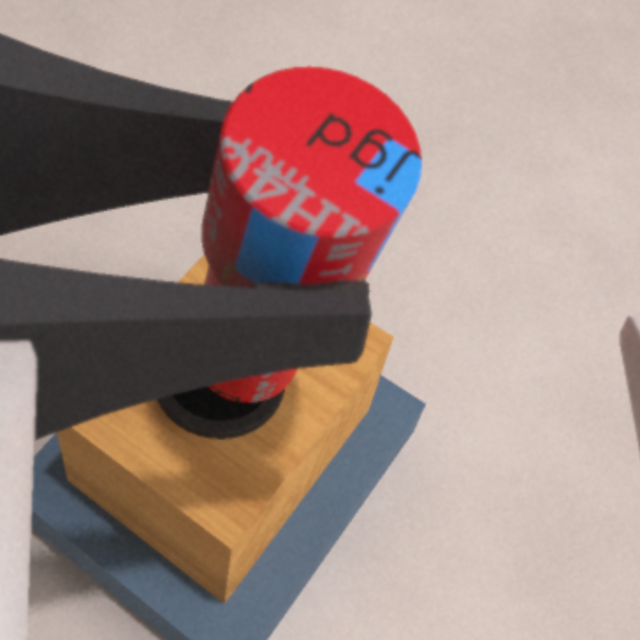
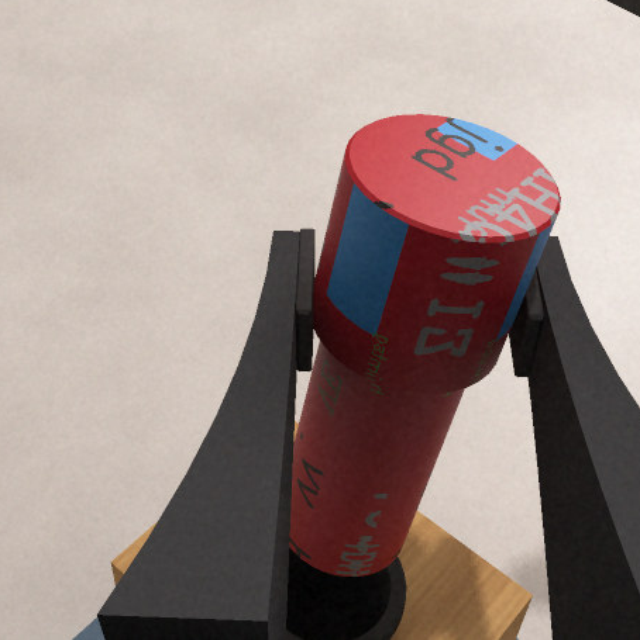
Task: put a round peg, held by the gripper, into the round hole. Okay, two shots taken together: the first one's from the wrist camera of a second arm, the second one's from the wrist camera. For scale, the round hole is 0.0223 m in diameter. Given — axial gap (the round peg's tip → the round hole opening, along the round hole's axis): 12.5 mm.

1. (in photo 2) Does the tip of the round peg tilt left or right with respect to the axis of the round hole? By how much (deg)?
Left, 7°
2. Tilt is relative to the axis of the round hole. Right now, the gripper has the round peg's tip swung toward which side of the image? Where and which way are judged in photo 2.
Left
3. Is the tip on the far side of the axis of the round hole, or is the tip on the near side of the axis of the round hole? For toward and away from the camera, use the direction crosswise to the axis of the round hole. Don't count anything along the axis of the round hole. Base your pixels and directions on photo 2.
Far side
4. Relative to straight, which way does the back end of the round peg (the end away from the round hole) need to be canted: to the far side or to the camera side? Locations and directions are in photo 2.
Camera side
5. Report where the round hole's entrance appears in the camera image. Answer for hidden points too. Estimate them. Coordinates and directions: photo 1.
[219, 371]
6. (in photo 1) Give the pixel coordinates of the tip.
[245, 349]
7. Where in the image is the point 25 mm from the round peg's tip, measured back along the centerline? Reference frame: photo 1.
[266, 294]
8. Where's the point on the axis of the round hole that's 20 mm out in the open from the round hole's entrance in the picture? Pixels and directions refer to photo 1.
[223, 320]
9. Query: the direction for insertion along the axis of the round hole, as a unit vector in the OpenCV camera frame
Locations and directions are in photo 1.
[-0.02, 0.59, 0.81]
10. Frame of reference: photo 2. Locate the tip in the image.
[341, 519]
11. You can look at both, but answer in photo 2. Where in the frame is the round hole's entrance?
[326, 581]
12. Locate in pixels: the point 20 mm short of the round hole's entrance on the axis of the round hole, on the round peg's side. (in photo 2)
[332, 518]
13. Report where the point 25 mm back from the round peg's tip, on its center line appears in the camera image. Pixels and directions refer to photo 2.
[373, 419]
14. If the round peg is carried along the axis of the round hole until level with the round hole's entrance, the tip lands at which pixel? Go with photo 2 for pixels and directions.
[337, 558]
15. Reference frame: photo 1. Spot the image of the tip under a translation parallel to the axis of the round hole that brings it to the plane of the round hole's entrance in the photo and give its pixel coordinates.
[241, 379]
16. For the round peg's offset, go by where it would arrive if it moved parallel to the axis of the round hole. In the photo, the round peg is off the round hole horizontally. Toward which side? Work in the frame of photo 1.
The right side
